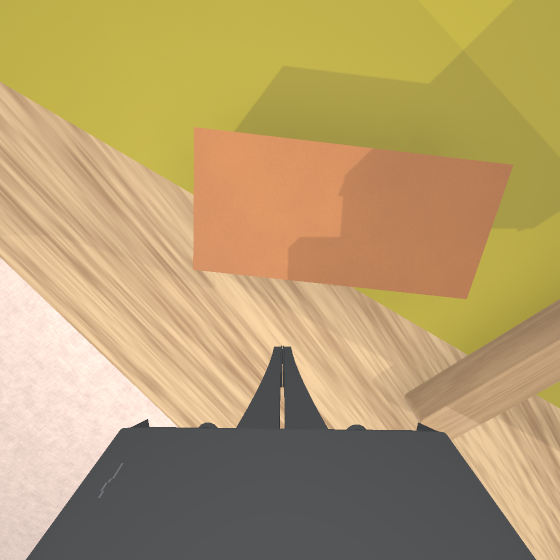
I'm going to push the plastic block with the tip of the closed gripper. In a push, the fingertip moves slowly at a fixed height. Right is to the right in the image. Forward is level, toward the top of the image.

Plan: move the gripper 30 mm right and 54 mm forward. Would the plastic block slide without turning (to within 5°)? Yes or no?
No
